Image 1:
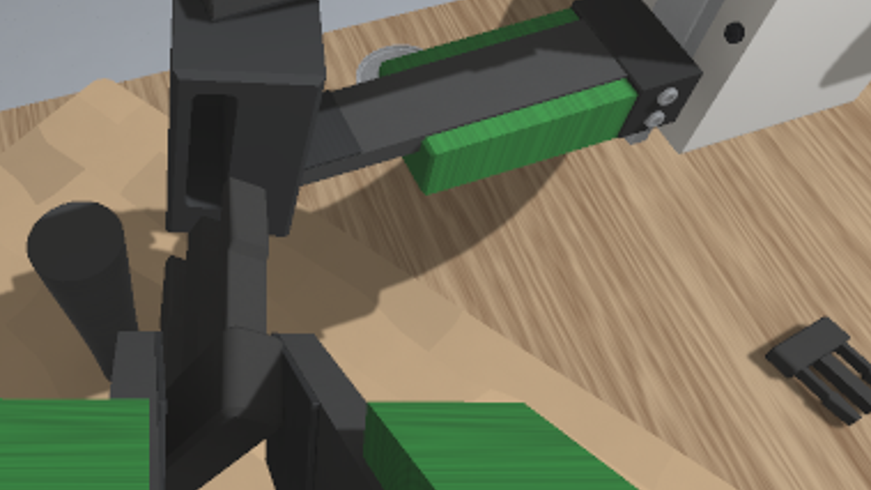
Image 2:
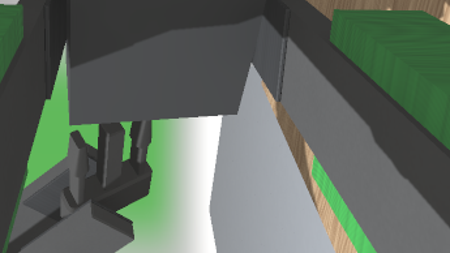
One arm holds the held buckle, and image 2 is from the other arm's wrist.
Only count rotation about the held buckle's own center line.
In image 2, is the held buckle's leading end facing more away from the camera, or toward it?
Toward
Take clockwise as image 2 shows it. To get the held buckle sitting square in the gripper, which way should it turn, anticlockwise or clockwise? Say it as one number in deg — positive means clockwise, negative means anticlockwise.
22
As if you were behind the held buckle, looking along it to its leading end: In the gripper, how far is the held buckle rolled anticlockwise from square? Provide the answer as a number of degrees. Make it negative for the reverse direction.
-22
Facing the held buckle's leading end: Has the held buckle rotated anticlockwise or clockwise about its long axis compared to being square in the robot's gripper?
Anticlockwise
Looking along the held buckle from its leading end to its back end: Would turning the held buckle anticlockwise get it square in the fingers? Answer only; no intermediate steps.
No
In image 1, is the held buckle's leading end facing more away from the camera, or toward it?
Away
